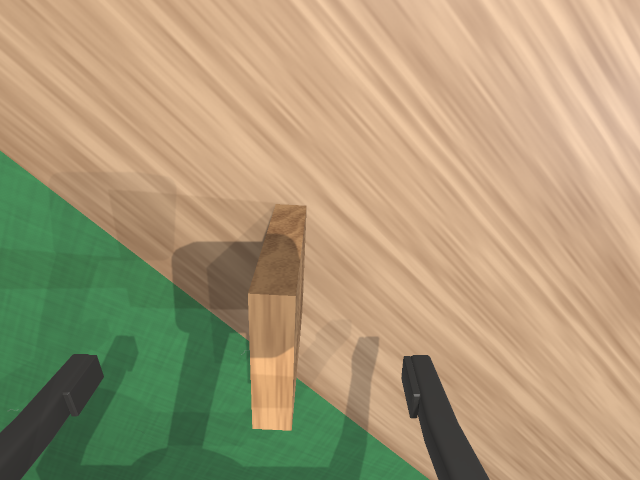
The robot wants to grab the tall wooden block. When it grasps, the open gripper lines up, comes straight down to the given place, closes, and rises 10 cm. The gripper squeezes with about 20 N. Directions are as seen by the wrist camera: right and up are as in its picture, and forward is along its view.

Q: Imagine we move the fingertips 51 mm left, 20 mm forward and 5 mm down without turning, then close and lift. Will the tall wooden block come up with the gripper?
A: No

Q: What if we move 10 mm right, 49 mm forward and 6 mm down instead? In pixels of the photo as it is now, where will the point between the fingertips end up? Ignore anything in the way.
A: (289, 345)

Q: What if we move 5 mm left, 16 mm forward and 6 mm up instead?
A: (244, 338)

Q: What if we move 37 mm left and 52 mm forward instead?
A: (191, 331)

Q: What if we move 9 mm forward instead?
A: (254, 358)
